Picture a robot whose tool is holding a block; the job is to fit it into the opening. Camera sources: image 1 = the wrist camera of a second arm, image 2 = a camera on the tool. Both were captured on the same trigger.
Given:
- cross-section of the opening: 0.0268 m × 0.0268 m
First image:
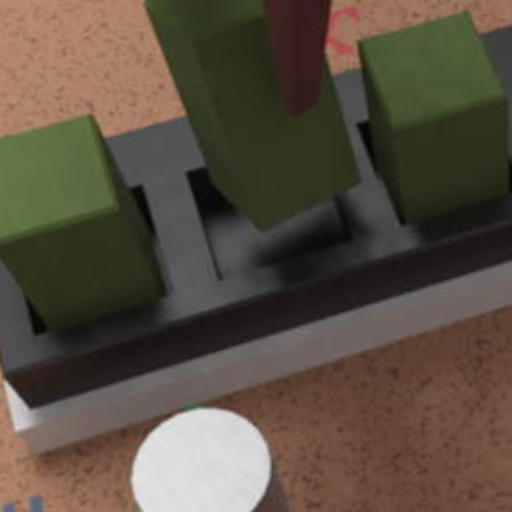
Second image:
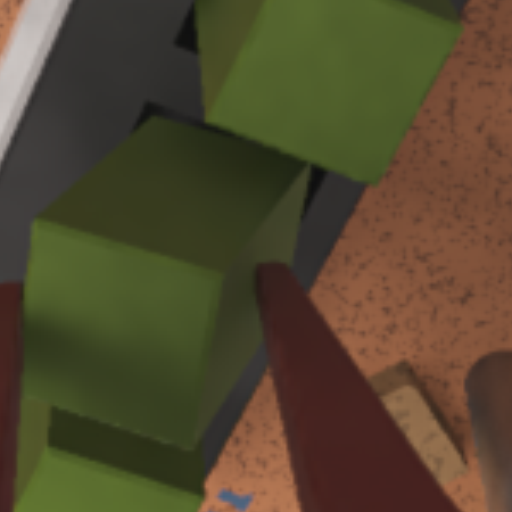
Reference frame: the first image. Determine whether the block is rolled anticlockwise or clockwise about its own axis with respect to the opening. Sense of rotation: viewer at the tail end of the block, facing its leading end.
Anticlockwise
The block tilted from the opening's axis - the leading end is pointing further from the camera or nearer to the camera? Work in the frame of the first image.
Nearer
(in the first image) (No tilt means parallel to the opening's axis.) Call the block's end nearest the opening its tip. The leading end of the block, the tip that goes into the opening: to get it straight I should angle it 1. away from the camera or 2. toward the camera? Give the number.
1
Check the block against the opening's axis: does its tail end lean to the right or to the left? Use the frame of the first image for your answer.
Left
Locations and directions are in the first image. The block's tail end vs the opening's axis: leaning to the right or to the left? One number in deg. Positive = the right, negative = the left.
-2.3
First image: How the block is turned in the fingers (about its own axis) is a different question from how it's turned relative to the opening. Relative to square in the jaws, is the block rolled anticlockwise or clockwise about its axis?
Clockwise
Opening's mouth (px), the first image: [268, 205]
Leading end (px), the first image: [287, 185]
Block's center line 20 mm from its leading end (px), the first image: [256, 94]
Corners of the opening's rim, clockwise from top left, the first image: [184, 171], [314, 134], [353, 240], [219, 280]
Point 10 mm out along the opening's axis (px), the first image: [258, 175]
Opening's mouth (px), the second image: [198, 216]
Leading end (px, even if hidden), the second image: [219, 211]
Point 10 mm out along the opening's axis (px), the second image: [201, 254]
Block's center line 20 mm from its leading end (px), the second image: [169, 269]
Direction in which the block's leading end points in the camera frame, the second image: [0.31, -0.26, 0.91]
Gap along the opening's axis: 6 mm
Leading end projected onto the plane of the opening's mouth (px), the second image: [217, 191]
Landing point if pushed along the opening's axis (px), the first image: [292, 202]
